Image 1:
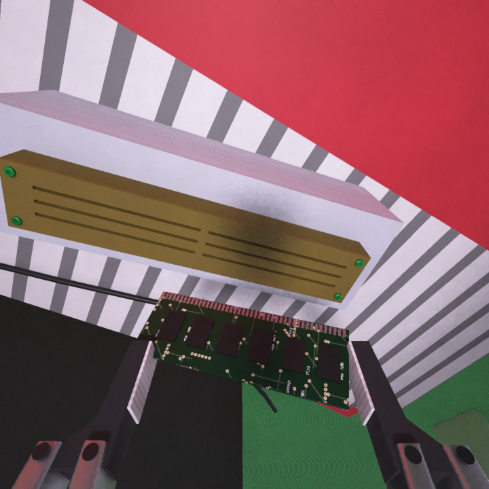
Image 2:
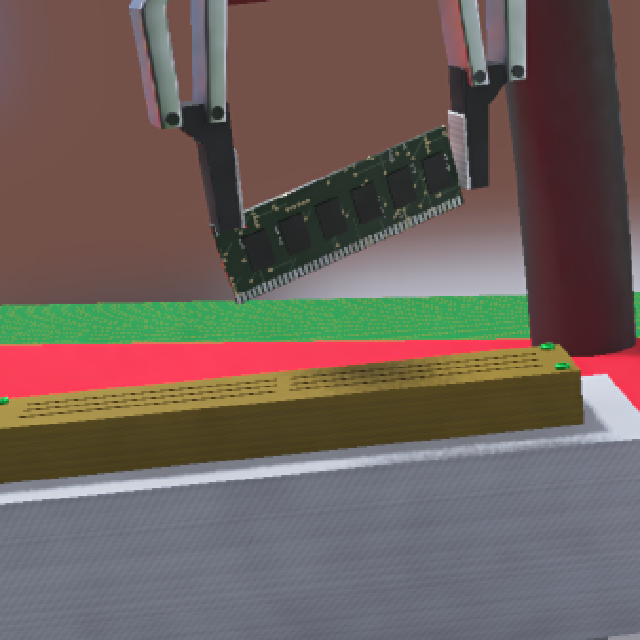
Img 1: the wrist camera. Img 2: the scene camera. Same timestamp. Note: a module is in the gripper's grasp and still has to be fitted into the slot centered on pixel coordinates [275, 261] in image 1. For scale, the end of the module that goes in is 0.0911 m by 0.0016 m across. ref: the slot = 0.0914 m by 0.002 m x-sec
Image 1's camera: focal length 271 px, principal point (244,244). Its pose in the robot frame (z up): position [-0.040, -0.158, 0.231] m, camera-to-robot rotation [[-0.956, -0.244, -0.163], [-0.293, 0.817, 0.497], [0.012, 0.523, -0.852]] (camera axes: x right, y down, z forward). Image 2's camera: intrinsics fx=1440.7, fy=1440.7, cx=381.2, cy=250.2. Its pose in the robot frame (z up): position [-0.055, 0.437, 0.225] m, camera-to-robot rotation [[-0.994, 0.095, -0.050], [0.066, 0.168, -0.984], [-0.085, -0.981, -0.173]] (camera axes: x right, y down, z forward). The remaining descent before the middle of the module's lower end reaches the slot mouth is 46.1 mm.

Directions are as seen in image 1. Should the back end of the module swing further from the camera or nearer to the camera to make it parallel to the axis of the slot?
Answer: Nearer
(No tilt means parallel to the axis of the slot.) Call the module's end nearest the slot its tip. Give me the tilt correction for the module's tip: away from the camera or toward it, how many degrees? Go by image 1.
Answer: Away from the camera, 13°
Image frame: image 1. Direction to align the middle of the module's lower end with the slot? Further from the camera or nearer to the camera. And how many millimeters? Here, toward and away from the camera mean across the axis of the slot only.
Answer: Further, 6.4 mm
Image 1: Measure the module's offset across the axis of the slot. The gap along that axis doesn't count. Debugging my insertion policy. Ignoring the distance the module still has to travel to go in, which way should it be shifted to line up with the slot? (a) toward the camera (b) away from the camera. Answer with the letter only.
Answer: b
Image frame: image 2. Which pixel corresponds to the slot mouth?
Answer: (414,371)
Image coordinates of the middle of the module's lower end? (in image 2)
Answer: (353,252)
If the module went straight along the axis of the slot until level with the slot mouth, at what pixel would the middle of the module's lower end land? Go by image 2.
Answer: (364,377)
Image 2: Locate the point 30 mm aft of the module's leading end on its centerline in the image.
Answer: (331,179)
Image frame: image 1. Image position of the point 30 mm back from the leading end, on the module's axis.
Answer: (231,373)
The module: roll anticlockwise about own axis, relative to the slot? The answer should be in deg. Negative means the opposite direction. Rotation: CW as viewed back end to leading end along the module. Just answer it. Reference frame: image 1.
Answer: 18
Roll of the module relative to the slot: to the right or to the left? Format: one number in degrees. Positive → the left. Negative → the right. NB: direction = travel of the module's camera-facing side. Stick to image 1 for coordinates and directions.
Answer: 18
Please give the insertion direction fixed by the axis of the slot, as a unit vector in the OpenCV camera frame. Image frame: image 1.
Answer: [-0.01, -0.52, 0.85]
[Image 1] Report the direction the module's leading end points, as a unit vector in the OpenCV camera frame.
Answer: [0.26, -0.70, 0.67]
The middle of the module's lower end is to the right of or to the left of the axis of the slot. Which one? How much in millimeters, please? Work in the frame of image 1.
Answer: Left, 17.4 mm
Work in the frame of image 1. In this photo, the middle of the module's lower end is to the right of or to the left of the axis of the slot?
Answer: Left
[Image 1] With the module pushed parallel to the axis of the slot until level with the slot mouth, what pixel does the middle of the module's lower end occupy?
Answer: (247,256)
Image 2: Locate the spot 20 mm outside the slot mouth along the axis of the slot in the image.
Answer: (410,318)
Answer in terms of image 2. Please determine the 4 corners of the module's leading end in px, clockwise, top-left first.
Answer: (242,301), (457,204), (459,206), (244,303)
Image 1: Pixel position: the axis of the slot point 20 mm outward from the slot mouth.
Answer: (279,281)
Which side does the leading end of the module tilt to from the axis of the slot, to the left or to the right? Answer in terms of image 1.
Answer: Right
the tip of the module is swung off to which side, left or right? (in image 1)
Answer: right
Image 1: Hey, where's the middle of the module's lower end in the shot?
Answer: (249,309)
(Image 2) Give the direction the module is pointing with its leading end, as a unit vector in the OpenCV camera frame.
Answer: [0.24, 0.84, 0.48]
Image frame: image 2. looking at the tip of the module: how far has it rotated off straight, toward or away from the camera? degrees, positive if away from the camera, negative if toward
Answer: +19°
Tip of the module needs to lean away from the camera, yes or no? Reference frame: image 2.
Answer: No
